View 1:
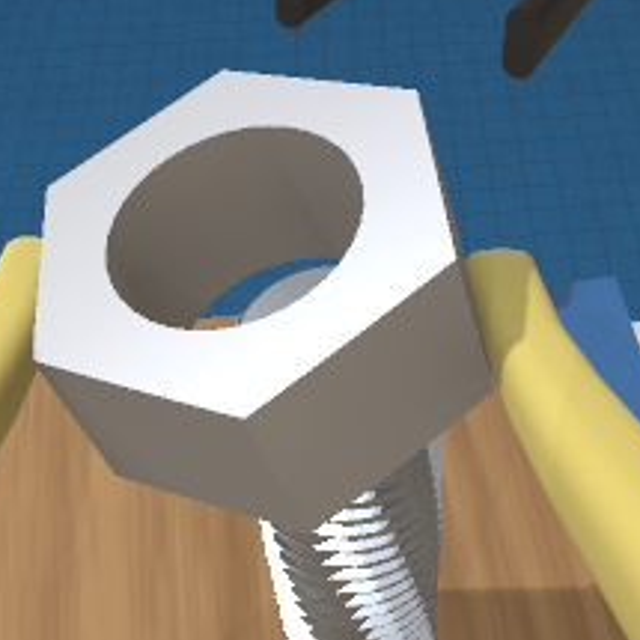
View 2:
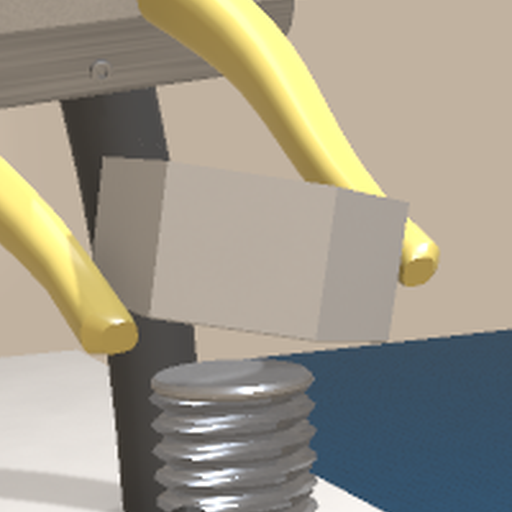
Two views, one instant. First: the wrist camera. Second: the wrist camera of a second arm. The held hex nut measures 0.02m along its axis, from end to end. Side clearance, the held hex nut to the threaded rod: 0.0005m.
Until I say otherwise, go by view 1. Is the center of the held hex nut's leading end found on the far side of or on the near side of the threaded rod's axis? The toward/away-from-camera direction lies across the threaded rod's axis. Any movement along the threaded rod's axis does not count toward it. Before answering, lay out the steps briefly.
View 1: leading end at [293, 350], threaded rod at [334, 340]
View 2: leading end at [238, 321], threaded rod at [231, 372]
Let g be the gap along the axis, d the offset away from view 1's camera, and s the offset to the right in view 1
s ≈ -4.4 mm
In view 1 it looks -0.7 mm out along the axis: 0.62 g + 0.79 d + 0.02 s = -0.7
In view 2 it looks 7.5 mm out along the axis: 0.98 g - 0.17 d - 0.08 s = 7.5
Solving: g = 6.3 mm, d = -5.7 mm
Answer: Near side
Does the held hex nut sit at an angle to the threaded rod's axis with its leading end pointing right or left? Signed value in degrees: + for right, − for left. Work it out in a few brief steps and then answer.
Leading end at [293, 350]
20 mm back along its center line: [233, 224]
If it were straight, that would be at [275, 218]
The difference has a component of 42.5 px left
At about 10.9 px/mm, that's 42.5 / 10.9 = 3.9 mm
Its upper end leans asin(3.9 / 20) = 11° that way, so its leading end points right
Answer: +11
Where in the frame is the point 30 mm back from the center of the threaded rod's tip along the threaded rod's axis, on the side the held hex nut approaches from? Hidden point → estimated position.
[314, 141]
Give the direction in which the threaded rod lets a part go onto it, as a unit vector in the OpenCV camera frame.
[0.08, 0.79, 0.60]
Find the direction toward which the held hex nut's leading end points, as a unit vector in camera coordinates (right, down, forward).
[0.27, 0.76, 0.59]
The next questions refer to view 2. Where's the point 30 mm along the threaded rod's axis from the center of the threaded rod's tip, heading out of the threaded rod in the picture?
[220, 156]
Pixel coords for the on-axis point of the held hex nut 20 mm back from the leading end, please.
[256, 182]
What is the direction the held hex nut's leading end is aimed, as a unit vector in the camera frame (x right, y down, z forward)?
[-0.14, 0.97, 0.20]
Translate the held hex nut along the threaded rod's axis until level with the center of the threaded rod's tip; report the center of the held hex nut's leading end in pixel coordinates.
[240, 363]
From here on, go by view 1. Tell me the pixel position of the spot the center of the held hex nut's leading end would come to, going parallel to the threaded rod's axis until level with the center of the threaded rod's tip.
[297, 386]
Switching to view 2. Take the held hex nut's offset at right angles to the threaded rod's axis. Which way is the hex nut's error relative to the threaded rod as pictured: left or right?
Right
